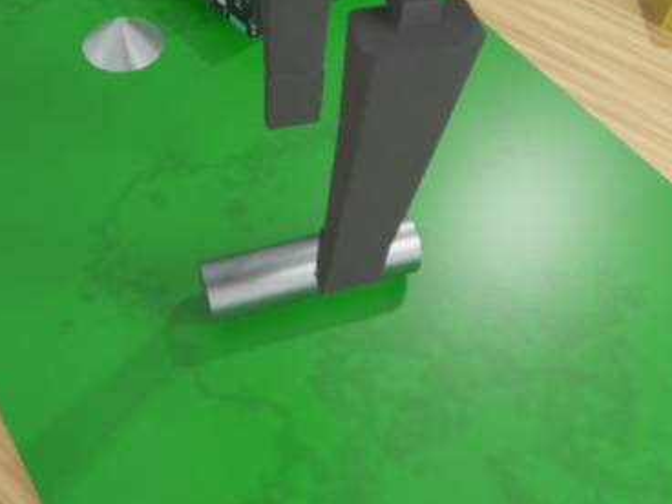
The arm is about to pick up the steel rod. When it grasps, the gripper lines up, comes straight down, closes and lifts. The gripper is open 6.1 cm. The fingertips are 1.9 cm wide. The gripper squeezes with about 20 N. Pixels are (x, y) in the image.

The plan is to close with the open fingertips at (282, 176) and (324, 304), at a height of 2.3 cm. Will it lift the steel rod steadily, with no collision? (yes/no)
no
